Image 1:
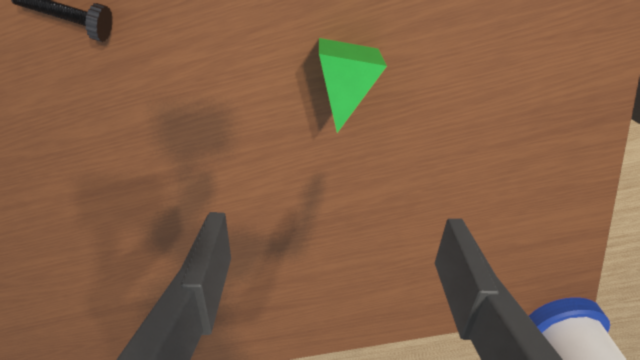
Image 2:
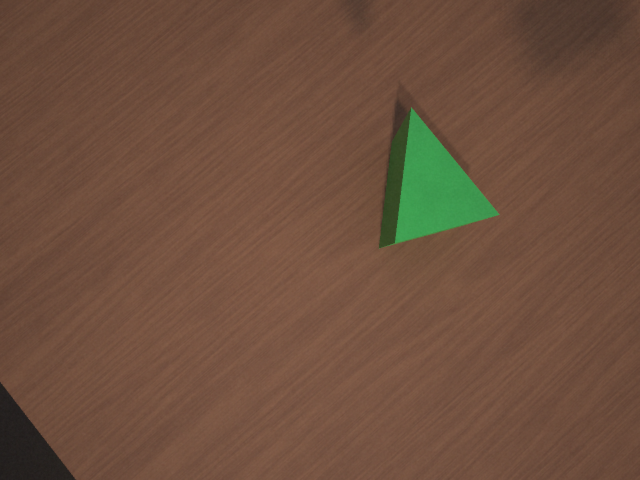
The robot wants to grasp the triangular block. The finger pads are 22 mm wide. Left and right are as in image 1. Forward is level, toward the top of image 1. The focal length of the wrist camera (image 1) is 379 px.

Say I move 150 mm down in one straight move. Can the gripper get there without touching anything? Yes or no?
Yes

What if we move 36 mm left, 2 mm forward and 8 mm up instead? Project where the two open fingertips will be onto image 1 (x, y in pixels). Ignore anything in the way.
(127, 247) and (350, 252)

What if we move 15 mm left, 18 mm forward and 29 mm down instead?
(201, 159) and (395, 164)

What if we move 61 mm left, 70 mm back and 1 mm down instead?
(125, 340) and (293, 343)

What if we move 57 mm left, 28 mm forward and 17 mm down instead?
(80, 154) and (295, 160)

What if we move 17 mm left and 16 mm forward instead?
(176, 204) and (401, 210)

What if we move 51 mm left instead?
(98, 236) and (311, 241)

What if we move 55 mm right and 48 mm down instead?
(357, 171) and (523, 175)

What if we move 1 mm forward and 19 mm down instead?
(237, 205) and (428, 210)
